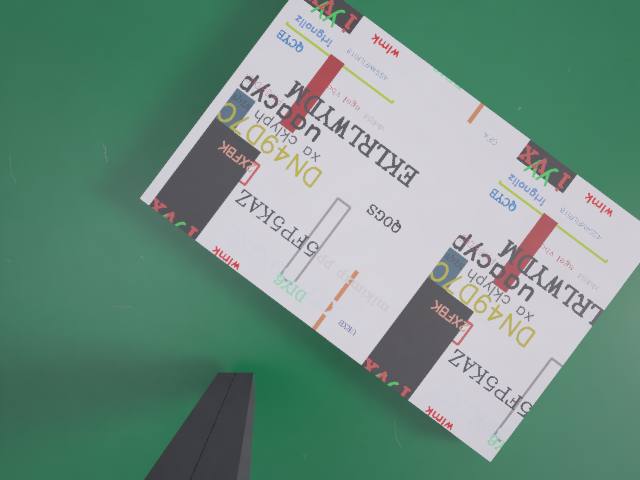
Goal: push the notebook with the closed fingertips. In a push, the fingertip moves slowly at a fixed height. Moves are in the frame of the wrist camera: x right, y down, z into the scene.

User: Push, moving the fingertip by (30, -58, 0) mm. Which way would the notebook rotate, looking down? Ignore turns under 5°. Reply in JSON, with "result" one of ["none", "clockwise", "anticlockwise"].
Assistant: {"result": "clockwise"}

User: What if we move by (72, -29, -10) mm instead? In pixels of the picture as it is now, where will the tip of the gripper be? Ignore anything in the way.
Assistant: (484, 291)

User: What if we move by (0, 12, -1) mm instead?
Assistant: (237, 422)

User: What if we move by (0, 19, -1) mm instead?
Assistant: (237, 445)
